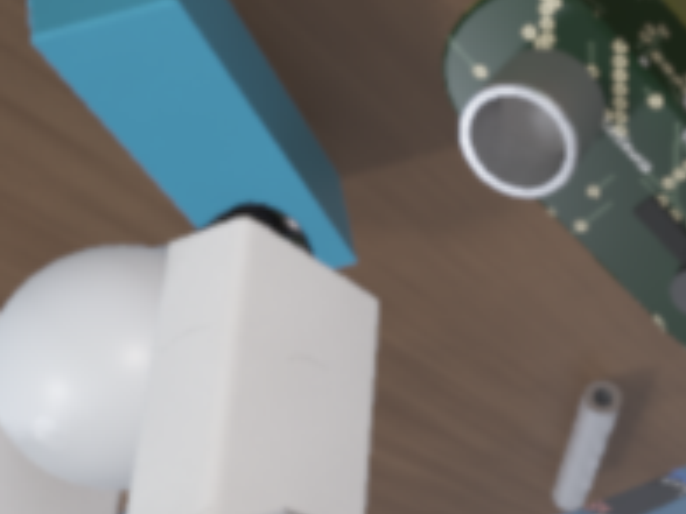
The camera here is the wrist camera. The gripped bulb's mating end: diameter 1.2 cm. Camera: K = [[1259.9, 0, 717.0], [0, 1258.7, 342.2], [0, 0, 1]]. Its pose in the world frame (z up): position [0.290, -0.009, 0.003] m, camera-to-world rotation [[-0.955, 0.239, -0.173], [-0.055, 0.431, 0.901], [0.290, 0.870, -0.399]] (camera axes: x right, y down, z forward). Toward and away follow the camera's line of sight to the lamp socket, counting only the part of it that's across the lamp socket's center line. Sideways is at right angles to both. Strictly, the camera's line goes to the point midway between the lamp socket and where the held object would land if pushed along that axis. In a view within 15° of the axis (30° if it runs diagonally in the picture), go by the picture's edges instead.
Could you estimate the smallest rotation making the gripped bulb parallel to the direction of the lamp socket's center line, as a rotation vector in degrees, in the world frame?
[-4, 1, 3]
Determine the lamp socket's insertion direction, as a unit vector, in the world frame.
[-0.48, 0.48, -0.74]
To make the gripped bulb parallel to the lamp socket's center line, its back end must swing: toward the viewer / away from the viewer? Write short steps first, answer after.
Leading end at (266, 249)
30 mm back along its center line: (99, 391)
If it were straight, that would be at (98, 411)
The difference has a component of 15.9 px toward the viewer
At about 7.2 px/mm, that's 15.9 / 7.2 = 2.2 mm
Its back end leans asin(2.2 / 30) = 4° that way, so its leading end points away from the viewer
=> Away
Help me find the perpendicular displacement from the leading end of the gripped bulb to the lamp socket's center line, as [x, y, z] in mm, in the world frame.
[-14.3, -1.6, 8.1]
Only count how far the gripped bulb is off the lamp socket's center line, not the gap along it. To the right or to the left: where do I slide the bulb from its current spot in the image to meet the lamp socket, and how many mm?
To the right, 12.8 mm
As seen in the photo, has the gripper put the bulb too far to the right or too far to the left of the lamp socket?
It has put it too far to the left.
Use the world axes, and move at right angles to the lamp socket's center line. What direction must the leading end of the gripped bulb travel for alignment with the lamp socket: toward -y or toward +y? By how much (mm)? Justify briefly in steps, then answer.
Move to the right ≈ 12.8 mm, along [-0.56, 0.47, 0.67]
Move away from the viewer ≈ -10.4 mm, along [0.67, 0.74, 0.05]
y: 12.8 × 0.47 + -10.4 × 0.74 = -1.7 mm
=> -y, 1.7 mm
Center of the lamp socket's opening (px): (517, 143)
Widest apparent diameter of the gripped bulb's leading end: 110 px
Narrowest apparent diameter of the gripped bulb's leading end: 82 px
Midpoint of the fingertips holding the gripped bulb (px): (153, 312)
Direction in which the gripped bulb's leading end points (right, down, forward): [0.19, -0.48, 0.85]
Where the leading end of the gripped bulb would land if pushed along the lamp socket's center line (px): (397, 123)
